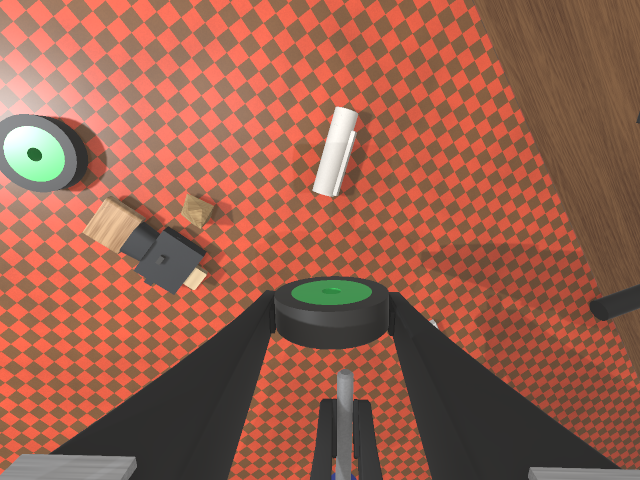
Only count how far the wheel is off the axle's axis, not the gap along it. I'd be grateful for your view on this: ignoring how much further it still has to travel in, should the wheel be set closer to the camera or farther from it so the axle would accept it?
farther

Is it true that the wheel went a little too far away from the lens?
No

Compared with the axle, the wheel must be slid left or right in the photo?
Right

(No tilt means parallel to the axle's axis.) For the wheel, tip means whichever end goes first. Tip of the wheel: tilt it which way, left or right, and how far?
1.8° to the left

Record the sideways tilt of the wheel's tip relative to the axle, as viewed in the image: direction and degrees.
Right, 1.8°

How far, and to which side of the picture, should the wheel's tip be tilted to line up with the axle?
1.8° to the left
